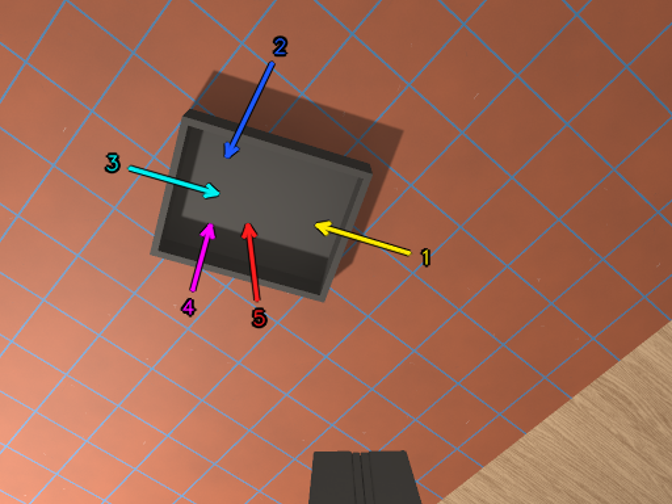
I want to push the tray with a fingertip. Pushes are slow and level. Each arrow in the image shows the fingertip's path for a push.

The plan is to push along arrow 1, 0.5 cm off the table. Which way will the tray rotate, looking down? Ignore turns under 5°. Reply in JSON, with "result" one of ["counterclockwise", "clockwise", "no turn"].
{"result": "no turn"}
